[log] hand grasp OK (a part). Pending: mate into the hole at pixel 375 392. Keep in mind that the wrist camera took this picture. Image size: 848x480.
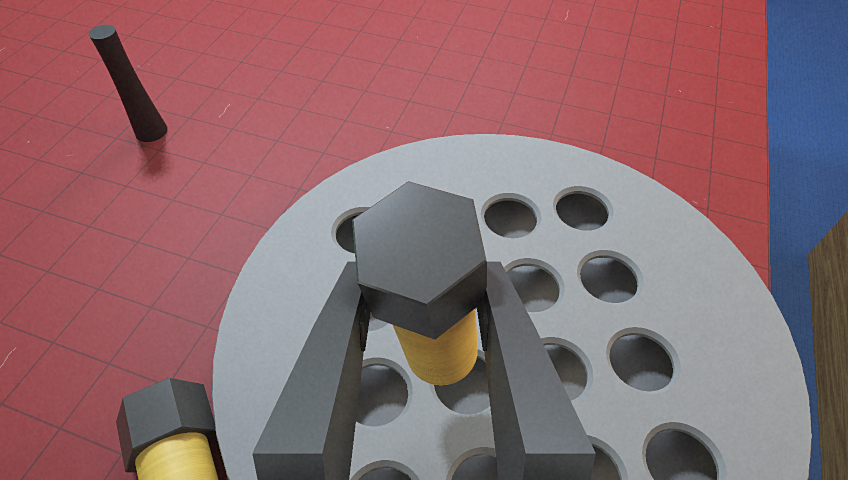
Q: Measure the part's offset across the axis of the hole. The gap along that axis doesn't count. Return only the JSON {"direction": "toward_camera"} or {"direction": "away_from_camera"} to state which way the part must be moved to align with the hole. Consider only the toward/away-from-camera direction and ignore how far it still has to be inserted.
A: {"direction": "toward_camera"}
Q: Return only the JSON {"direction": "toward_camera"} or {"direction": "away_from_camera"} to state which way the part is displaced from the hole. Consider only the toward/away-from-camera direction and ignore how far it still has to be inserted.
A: {"direction": "away_from_camera"}
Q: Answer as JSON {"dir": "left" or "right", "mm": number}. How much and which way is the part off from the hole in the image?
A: {"dir": "right", "mm": 27.4}
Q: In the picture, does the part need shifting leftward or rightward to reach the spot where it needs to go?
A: It needs shifting leftward.
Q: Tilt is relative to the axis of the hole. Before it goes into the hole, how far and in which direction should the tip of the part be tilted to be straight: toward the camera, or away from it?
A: 7° toward the camera
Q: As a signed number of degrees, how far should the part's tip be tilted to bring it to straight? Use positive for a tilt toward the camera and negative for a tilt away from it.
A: +7°
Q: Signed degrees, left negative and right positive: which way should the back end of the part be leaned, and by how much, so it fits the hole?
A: +6°
